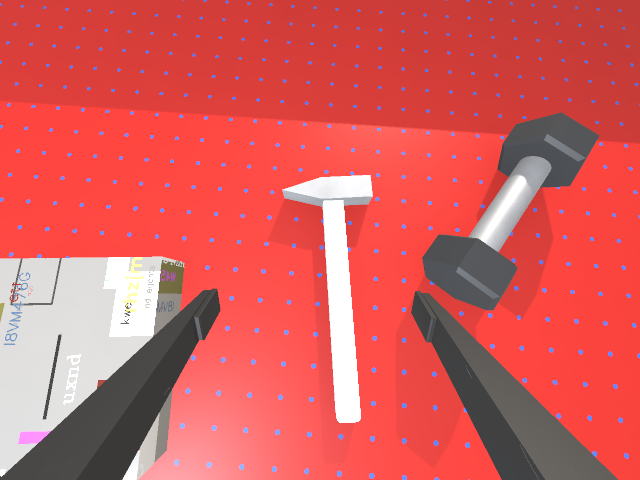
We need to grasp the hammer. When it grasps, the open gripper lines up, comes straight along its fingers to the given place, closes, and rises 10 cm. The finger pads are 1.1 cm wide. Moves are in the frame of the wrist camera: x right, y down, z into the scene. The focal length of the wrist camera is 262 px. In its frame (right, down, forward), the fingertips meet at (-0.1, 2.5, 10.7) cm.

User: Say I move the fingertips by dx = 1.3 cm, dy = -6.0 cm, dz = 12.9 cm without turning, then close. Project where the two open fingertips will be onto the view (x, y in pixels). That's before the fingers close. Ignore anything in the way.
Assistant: (288, 199) and (375, 201)

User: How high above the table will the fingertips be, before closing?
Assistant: 1.2 cm

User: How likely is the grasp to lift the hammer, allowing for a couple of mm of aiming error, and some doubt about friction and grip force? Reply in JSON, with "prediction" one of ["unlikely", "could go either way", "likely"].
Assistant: {"prediction": "could go either way"}

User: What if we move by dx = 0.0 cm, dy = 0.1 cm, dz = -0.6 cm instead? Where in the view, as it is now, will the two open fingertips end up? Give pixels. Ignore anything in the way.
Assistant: (213, 304) and (418, 307)

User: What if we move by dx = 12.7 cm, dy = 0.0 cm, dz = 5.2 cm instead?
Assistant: (462, 279) and (591, 281)

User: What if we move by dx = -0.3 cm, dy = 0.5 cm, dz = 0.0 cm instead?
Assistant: (211, 310) and (404, 312)

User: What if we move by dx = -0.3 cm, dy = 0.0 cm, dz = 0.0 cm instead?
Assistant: (213, 299) and (406, 301)
